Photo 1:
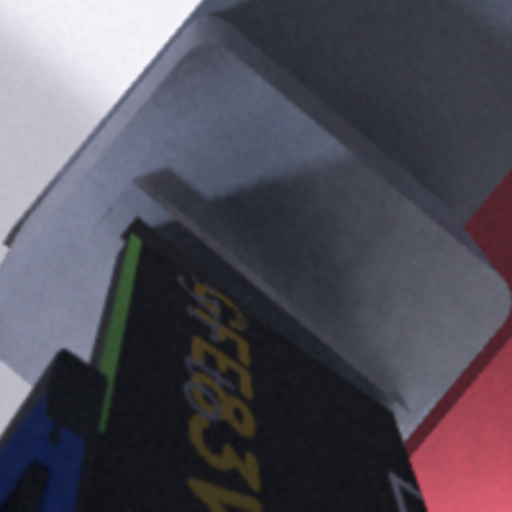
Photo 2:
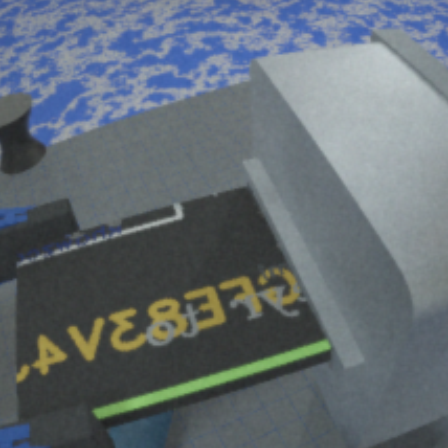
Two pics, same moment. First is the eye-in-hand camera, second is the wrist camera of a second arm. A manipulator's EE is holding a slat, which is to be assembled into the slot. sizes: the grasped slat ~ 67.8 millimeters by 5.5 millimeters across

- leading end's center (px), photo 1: (254, 332)
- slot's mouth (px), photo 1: (250, 328)
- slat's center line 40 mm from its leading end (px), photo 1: (269, 476)
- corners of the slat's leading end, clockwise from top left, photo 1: (131, 233), (393, 411), (378, 432), (117, 254)
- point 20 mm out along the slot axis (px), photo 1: (256, 389)
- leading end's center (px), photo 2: (282, 260)
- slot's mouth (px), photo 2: (284, 264)
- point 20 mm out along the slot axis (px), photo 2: (215, 283)
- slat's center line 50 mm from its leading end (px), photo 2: (108, 310)
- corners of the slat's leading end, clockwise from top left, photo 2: (245, 186), (331, 348), (330, 360), (247, 199)
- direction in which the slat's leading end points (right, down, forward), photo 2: [0.94, -0.27, 0.19]
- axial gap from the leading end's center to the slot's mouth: 0.2 mm
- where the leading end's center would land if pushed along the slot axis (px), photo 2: (282, 260)
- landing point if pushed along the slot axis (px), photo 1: (254, 332)

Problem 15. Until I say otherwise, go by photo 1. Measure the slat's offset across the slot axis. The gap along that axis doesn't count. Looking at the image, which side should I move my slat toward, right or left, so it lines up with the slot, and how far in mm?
Left, 0.8 mm

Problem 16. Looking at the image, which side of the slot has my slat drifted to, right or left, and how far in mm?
Right, 0.8 mm

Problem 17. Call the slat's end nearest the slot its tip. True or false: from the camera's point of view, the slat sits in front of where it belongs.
False

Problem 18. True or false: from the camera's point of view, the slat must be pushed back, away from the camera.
False

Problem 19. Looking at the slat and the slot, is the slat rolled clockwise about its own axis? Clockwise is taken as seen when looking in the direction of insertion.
no

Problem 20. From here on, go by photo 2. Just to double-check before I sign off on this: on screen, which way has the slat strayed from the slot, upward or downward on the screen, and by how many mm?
Upward, 1.1 mm

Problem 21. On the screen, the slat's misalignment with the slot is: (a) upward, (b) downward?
(a) upward
